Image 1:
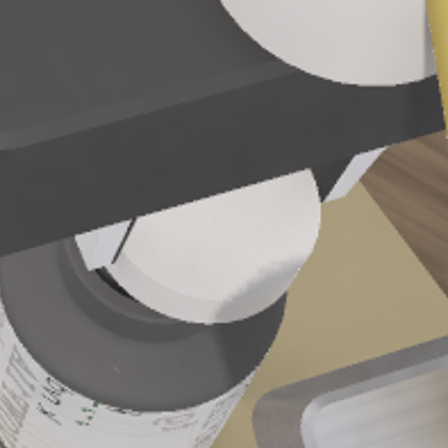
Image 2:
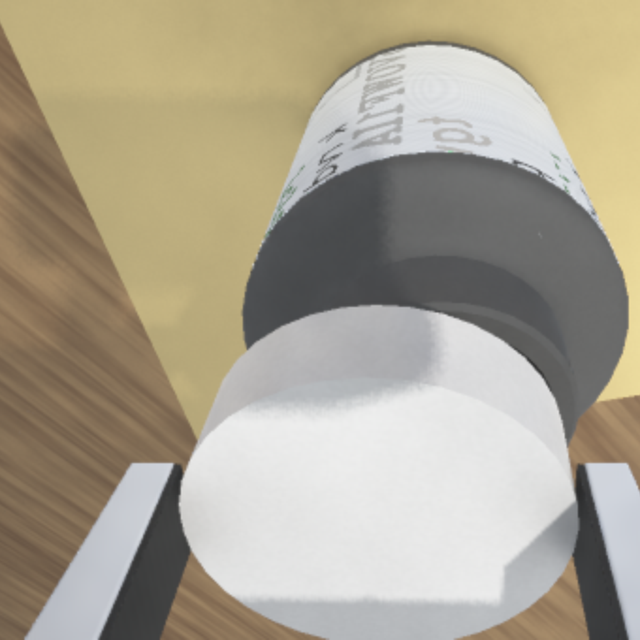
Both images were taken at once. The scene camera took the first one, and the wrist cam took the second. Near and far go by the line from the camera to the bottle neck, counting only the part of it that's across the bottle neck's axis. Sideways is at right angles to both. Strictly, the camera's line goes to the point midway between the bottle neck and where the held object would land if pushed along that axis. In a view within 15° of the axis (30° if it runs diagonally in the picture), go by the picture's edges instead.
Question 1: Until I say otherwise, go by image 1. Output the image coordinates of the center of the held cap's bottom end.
[197, 222]
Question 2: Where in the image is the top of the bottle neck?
[157, 234]
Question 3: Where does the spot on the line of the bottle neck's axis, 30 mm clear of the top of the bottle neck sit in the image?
[183, 172]
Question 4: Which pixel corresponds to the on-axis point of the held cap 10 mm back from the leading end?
[207, 201]
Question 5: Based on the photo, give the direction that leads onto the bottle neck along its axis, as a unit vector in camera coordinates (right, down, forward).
[-0.05, 0.49, 0.87]
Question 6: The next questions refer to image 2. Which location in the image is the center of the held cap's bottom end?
[387, 444]
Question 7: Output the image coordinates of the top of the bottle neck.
[439, 420]
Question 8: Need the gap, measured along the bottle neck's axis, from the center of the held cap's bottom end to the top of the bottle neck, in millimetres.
5.8 mm
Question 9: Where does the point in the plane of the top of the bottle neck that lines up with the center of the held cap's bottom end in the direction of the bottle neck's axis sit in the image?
[389, 409]
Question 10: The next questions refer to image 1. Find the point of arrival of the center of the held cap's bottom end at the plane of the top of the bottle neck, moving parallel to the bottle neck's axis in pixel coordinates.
[191, 234]
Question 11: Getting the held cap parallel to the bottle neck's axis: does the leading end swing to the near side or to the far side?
far side
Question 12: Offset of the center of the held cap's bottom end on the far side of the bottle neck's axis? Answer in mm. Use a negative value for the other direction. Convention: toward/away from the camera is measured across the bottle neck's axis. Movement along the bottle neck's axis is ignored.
3.4
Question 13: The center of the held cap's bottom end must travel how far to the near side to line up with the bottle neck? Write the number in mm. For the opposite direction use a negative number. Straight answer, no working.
3.4
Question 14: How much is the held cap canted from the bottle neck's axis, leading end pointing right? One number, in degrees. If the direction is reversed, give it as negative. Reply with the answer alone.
-1
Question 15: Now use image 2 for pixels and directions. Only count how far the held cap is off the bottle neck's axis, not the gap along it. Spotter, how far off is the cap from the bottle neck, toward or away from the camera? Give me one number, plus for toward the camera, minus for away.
+2.0 mm
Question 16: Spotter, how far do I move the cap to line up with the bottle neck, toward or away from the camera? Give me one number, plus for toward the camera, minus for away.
-2.0 mm
